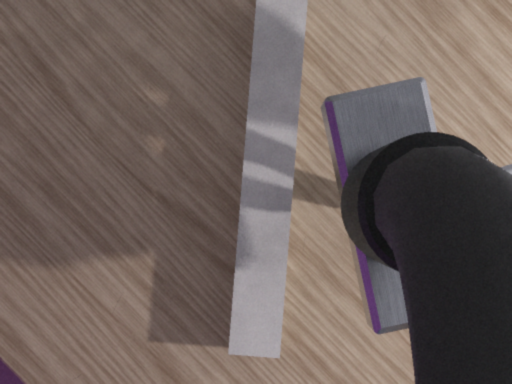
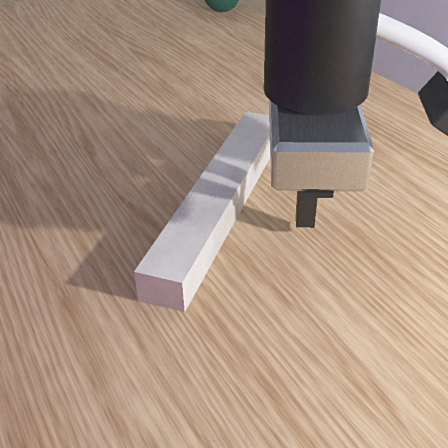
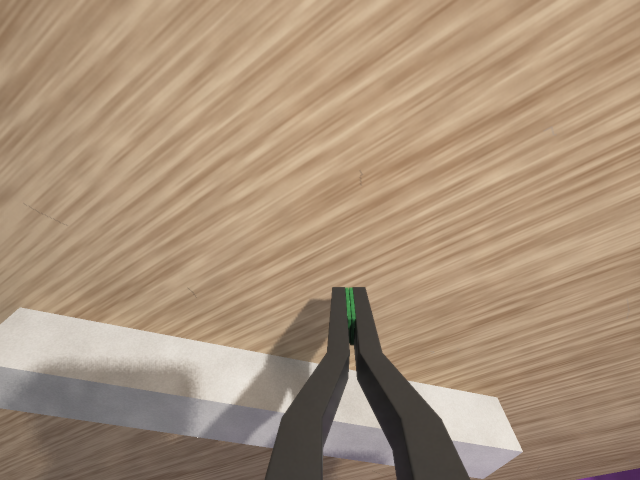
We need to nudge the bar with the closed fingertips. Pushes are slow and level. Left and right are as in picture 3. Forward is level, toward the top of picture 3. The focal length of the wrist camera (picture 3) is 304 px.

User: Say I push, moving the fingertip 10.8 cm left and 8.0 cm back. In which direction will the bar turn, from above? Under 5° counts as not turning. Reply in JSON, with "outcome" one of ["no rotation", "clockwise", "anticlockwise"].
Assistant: {"outcome": "anticlockwise"}

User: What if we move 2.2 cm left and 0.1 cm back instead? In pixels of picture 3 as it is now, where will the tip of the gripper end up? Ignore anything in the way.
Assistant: (289, 300)

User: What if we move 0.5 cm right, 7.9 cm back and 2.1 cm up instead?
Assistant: (351, 457)

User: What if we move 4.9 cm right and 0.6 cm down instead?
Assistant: (471, 291)
